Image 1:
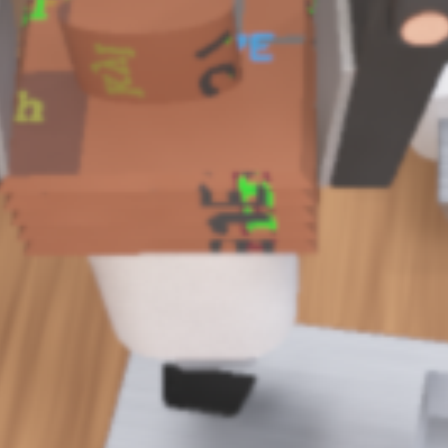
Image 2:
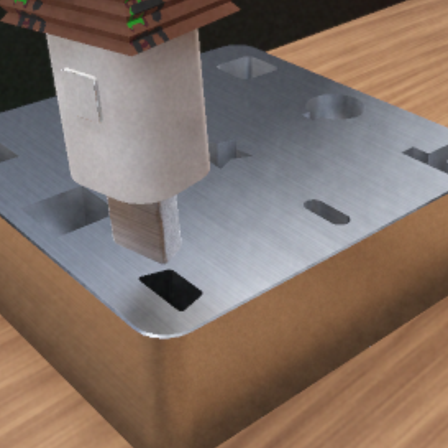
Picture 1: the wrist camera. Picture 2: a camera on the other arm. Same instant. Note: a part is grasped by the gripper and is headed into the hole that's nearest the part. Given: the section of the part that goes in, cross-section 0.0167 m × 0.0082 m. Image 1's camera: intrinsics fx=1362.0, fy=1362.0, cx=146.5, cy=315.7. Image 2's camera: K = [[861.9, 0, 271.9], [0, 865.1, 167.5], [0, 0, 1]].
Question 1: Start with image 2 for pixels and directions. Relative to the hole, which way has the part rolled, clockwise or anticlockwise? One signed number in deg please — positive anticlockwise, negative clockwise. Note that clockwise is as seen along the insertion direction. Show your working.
Across its bottom, its midline runs from (138, 253) to (162, 238)
Matched to the hole, that would run from (136, 252) to (164, 238)
So it's rolled about 10° anticlockwise
Answer: 10

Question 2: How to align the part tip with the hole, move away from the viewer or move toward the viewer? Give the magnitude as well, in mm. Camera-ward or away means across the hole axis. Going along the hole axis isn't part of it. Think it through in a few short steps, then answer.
Image 2: bottom at (150, 245), hole at (172, 287)
Image 1: bottom at (217, 348), hole at (204, 390)
Let g be the gap along the axis, d the offset away from image 2's camera, and s the offset to the right in image 2
s ≈ -4.5 mm
In image 2 it looks 9.7 mm out along the axis: 0.81 g + 0.59 d + 0.01 s = 9.7
In image 1 it looks 5.7 mm out along the axis: 0.43 g - 0.83 d - 0.35 s = 5.7
Solving: g = 11.4 mm, d = 0.9 mm
Answer: 0.9 mm toward

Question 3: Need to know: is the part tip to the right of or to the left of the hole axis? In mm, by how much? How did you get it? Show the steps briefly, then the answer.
Bottom at (150, 245), hole at (172, 287)
Gap along the axis ≈ 11.3 mm
Pushed straight in, it lands at (153, 286)
Its miss has a component of 19.5 px to the left
Scale that way ≈ 4.34 px/mm
Offset = 19.5 / 4.34 = 4.5 mm
Answer: 4.5 mm left

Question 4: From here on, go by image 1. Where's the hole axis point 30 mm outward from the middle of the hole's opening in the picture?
(173, 311)

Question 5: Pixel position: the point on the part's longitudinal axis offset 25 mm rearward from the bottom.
(200, 270)

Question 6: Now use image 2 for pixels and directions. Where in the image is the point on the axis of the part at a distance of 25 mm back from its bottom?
(137, 147)

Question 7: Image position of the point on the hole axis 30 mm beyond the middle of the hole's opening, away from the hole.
(167, 174)

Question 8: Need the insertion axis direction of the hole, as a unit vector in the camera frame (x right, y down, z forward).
[-0.02, 0.88, 0.48]

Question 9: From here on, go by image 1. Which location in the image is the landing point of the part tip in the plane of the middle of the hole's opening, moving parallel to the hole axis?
(227, 376)
